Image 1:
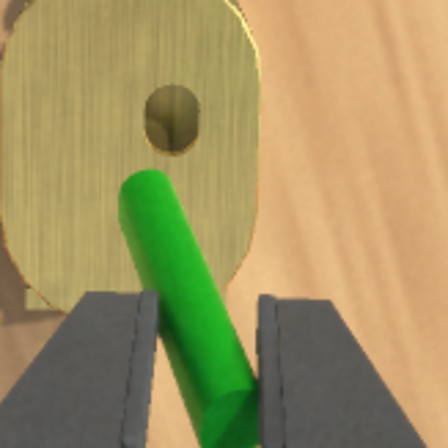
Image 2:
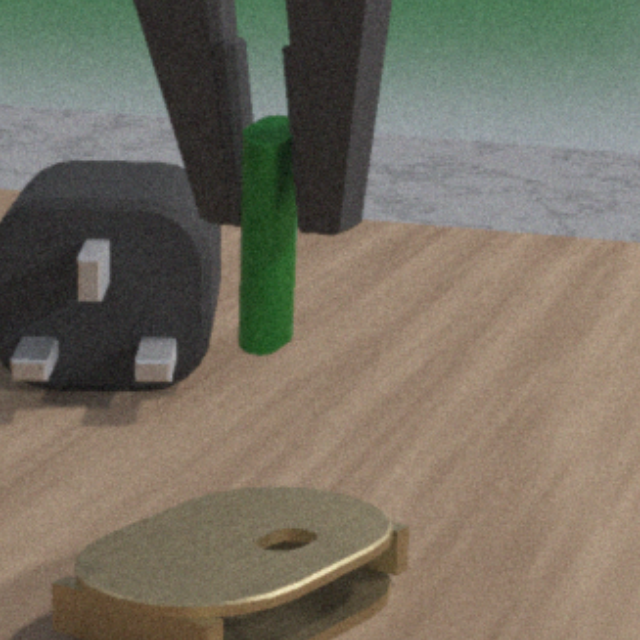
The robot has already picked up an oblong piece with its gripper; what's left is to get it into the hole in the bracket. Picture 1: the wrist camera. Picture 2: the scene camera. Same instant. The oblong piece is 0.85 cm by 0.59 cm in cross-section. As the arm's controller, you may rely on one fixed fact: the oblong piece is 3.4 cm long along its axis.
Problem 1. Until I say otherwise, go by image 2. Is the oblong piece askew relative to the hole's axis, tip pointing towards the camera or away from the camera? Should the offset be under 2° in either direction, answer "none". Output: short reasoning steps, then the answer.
If it were straight, the oblong piece would be seen about 75° from end-on
It's seen about 54° from end-on
Its rear end leans 75 - 54 = 21° towards the camera, so its tip points away from the camera
Final answer: Away

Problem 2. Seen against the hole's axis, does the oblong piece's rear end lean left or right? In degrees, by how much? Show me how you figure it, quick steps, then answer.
Tip at (265, 338)
30 mm back along its center line: (271, 153)
If it were straight, that would be at (266, 125)
The difference has a component of 5.8 px right
At about 7.62 px/mm, that's 5.8 / 7.62 = 0.8 mm
Its rear end leans asin(0.8 / 30) = 2° that way, so its tip points left
Final answer: Right, 2°

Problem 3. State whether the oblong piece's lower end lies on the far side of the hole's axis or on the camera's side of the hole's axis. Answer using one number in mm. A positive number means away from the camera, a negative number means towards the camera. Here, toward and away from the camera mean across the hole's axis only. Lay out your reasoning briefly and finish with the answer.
Image 2: tip at (265, 338), hole at (286, 539)
Image 1: tip at (144, 202), hole at (172, 120)
Let g be the gap along the axis, d the offset away from image 2's camera, and s the offset to the right in image 2
s ≈ -3.0 mm
In image 2 it looks 27.8 mm out along the axis: 0.94 g + 0.35 d = 27.8
In image 1 it looks 8.5 mm out along the axis: 0.29 g - 0.81 d - 0.51 s = 8.5
Solving: g = 28.9 mm, d = 1.8 mm
Final answer: 1.8

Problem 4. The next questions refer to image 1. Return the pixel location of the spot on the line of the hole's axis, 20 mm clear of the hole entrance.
(175, 171)

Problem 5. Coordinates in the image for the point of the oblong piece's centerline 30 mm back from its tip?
(222, 398)

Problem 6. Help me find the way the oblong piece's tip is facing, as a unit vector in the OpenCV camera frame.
[-0.28, -0.47, 0.84]

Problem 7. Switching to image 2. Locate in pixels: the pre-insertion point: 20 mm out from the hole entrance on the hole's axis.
(287, 404)

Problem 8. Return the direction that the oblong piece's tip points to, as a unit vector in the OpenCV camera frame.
[-0.12, 0.81, 0.58]

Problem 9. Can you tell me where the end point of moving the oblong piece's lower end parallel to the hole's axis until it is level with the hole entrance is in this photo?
(265, 535)

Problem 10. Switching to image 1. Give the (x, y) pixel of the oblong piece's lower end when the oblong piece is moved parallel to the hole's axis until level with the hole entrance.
(145, 123)
